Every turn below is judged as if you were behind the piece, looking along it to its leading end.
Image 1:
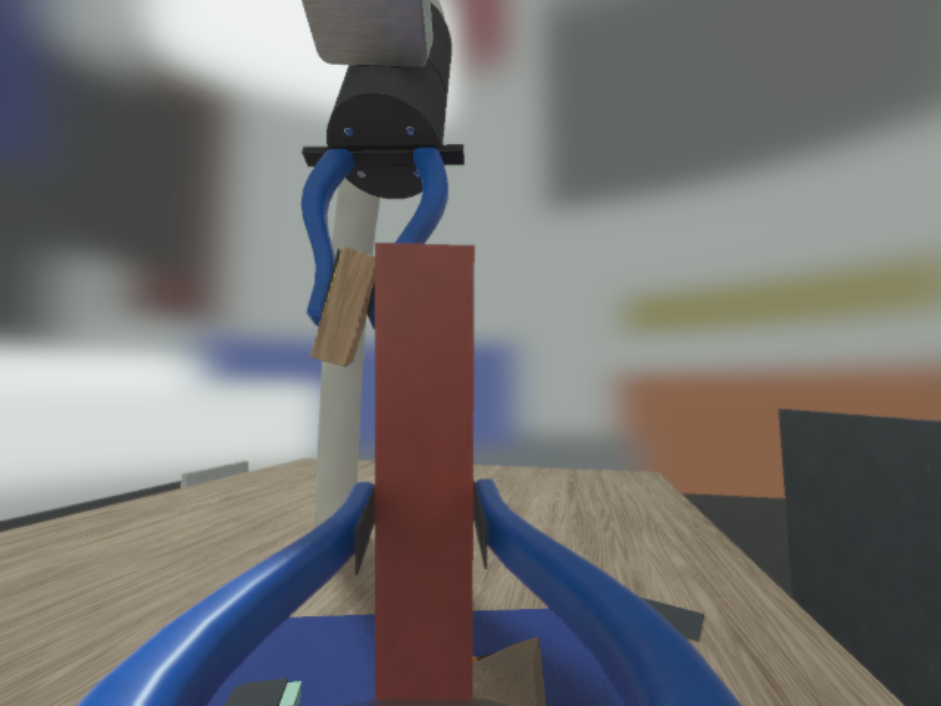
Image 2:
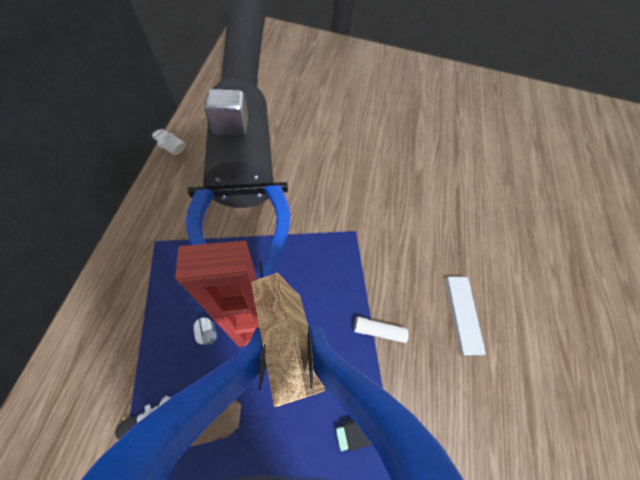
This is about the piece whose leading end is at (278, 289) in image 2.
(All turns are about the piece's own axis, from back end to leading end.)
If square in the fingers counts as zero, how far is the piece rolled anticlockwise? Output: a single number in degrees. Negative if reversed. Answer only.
+16
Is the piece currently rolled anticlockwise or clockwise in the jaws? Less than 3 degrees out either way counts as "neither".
anticlockwise
